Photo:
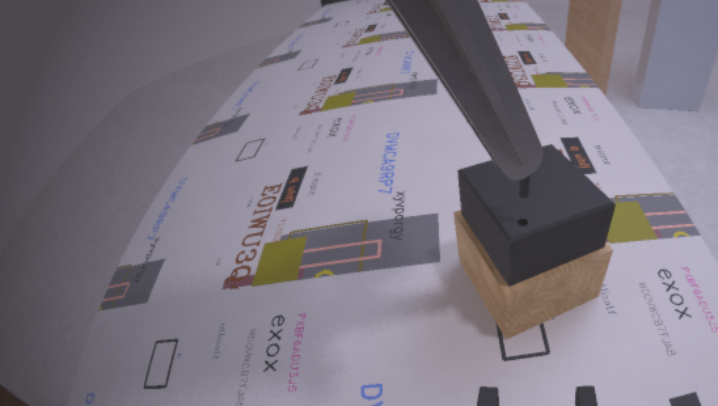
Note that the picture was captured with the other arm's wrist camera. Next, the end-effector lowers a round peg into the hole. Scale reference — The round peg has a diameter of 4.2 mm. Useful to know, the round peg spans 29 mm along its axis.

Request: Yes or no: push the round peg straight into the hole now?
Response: Yes. It's lined up and straight, so slide it straight in.
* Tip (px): (523, 196)
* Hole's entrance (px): (522, 222)
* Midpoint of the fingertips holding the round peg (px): (525, 168)
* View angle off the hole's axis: 47°
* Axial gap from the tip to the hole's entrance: 15.2 mm
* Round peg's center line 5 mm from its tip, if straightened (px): (524, 187)
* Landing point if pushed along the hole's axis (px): (522, 222)
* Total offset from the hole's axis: 0.2 mm
